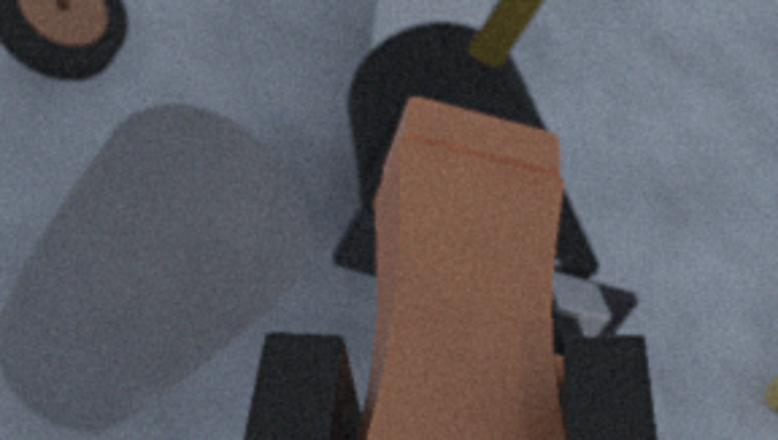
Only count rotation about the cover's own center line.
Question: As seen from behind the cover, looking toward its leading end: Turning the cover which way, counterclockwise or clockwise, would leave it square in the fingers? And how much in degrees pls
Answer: 20° counterclockwise

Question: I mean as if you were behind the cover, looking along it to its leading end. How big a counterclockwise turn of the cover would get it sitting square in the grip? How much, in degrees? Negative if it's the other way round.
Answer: 20

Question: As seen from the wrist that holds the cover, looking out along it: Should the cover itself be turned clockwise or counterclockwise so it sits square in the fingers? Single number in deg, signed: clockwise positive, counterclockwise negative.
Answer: -20

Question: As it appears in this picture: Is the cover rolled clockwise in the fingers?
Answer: yes
